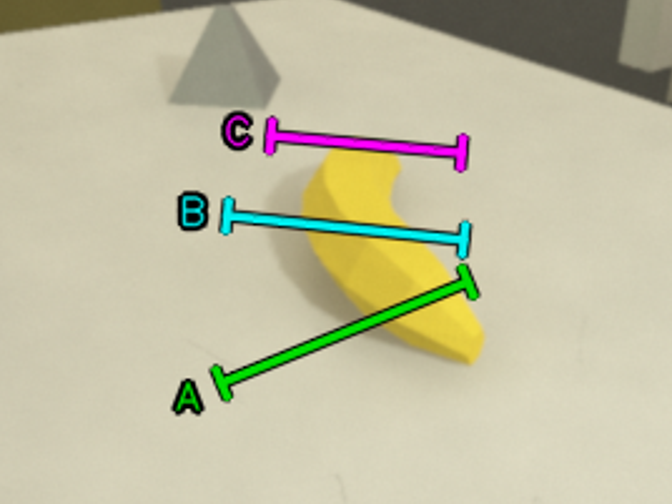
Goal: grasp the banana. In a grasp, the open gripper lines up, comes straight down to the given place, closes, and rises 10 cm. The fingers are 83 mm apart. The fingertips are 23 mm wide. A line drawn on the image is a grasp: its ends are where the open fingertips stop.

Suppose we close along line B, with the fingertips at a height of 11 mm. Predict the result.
It's held firmly, and lifts cleanly.
